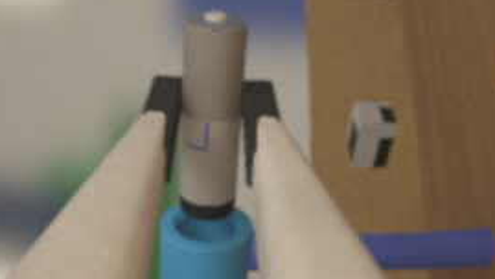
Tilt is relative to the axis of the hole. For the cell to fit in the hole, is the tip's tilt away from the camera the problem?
Yes
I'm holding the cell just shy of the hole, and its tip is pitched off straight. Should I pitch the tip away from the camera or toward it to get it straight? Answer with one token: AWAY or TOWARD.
TOWARD
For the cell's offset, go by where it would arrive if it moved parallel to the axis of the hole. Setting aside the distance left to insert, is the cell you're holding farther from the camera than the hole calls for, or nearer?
Farther
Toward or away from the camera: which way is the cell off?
Away from the camera
